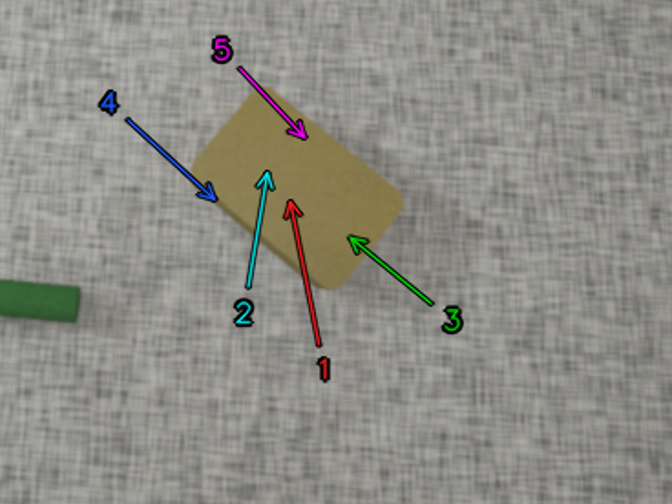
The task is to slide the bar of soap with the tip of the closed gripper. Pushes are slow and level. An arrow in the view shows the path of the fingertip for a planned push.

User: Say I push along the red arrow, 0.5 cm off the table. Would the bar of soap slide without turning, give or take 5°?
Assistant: No
